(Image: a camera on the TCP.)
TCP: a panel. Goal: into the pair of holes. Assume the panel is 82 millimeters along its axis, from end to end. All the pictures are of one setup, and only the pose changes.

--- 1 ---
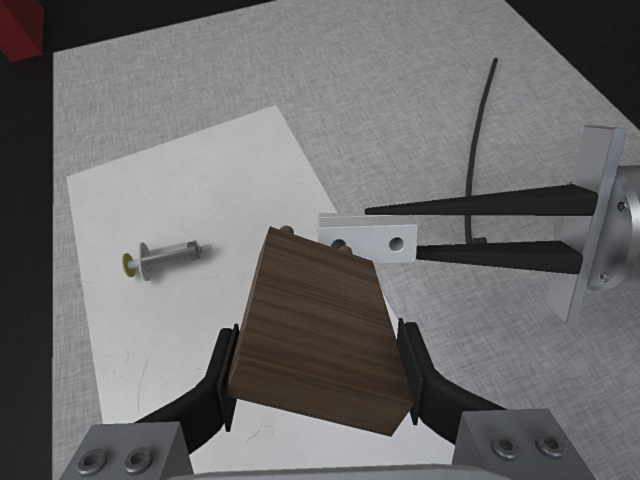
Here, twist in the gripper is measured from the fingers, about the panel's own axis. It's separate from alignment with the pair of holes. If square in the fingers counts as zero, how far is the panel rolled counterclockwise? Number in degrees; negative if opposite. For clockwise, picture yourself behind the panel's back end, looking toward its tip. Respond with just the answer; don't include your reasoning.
-23
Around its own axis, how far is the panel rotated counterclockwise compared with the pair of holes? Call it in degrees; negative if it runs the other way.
-23
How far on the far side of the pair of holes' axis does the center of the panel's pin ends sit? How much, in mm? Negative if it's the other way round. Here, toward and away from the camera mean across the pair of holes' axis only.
-11.4
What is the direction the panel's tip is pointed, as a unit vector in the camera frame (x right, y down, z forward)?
[-0.02, -0.44, 0.90]

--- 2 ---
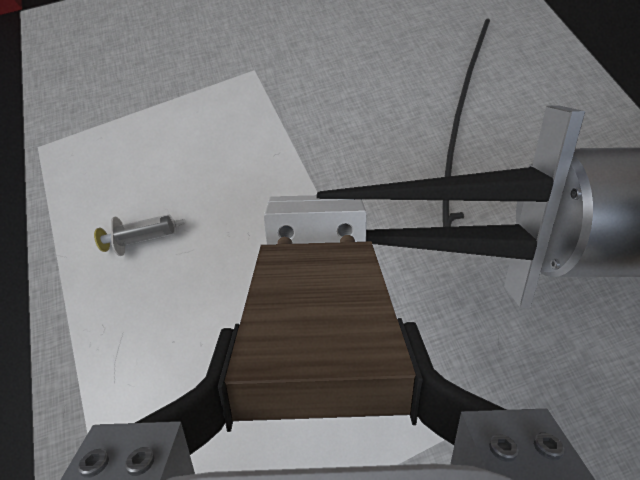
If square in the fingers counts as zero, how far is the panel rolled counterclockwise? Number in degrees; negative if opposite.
0
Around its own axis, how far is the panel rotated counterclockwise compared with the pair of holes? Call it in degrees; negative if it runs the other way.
0
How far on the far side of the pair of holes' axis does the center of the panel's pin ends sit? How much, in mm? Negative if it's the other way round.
0.0
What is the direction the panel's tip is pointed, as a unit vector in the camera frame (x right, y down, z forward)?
[-0.02, -0.44, 0.90]

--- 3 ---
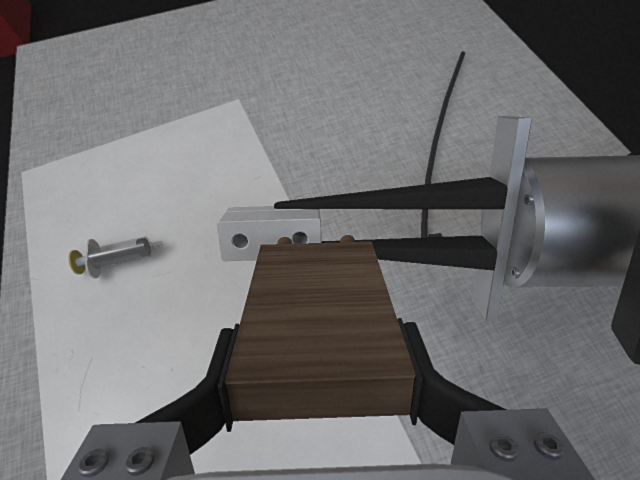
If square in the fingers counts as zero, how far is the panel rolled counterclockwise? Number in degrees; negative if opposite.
0
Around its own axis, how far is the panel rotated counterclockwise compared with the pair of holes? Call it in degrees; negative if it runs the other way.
0
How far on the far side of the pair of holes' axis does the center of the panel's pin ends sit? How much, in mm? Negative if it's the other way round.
-4.4
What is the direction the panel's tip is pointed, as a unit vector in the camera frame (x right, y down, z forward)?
[-0.02, -0.44, 0.90]

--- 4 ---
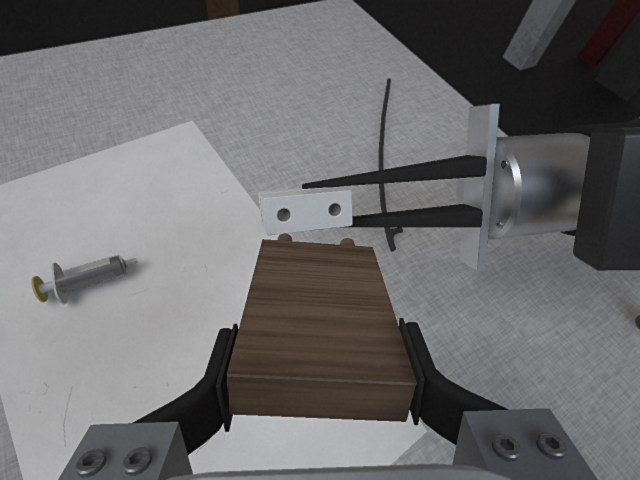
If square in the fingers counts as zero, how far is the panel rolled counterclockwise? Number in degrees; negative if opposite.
-6
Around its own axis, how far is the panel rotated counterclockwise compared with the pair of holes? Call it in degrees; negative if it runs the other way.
-6
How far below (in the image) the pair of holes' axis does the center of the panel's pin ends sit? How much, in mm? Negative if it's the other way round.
6.1
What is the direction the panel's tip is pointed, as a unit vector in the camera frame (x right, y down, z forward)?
[-0.02, -0.44, 0.90]

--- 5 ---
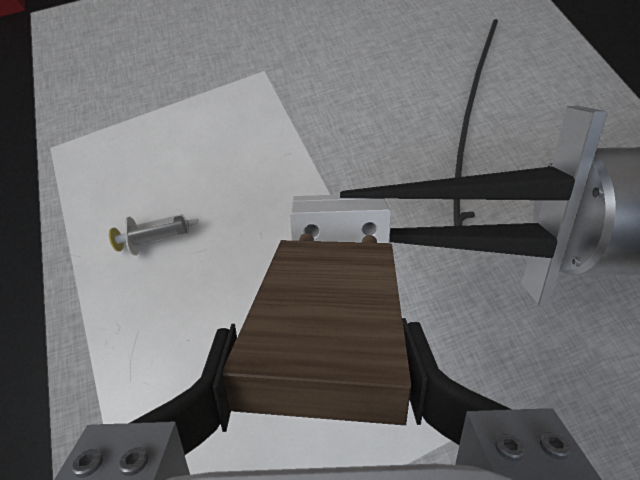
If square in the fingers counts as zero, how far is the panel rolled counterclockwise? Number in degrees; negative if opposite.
0
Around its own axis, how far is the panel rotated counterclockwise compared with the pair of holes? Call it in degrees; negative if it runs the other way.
0
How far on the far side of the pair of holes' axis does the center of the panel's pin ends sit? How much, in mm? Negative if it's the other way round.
-2.0
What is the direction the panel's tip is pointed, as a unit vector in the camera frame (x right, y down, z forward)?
[0.11, -0.45, 0.88]

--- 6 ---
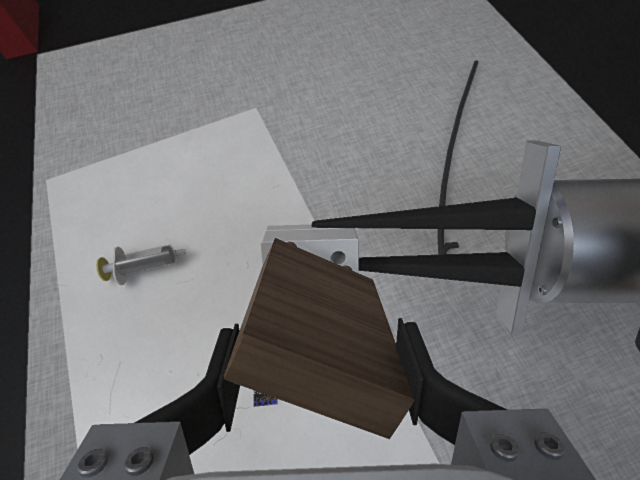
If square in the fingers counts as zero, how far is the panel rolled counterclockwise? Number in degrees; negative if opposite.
-26
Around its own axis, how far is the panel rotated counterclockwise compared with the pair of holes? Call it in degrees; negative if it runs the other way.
-26
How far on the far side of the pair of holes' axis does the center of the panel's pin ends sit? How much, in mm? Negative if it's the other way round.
-4.9
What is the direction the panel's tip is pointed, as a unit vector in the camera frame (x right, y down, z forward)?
[-0.01, -0.31, 0.95]

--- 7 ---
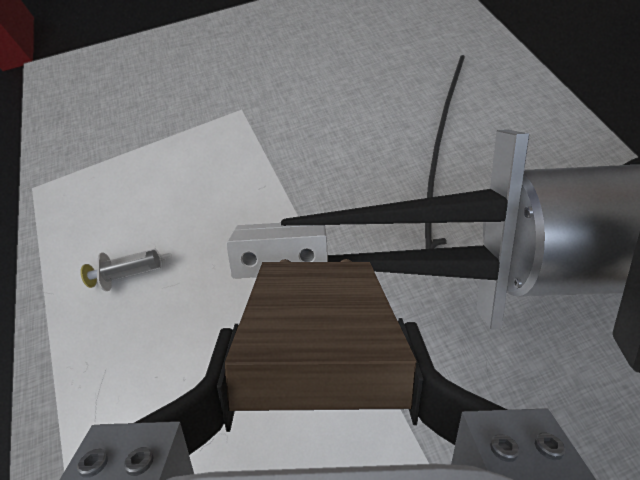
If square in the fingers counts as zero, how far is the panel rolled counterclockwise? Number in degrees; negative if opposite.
-2
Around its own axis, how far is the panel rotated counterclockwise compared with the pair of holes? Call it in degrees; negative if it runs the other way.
-4
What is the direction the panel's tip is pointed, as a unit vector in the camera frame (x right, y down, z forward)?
[-0.03, -0.27, 0.96]

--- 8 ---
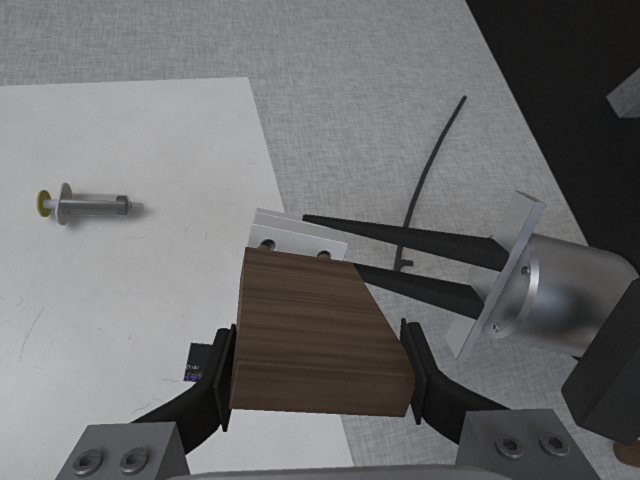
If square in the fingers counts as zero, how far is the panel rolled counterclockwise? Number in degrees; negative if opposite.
-14
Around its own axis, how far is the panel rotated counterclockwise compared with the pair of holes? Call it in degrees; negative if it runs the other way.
1
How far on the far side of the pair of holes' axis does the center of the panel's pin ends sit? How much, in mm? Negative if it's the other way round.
-4.0
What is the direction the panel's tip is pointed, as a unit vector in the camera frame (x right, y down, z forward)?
[-0.16, -0.34, 0.93]
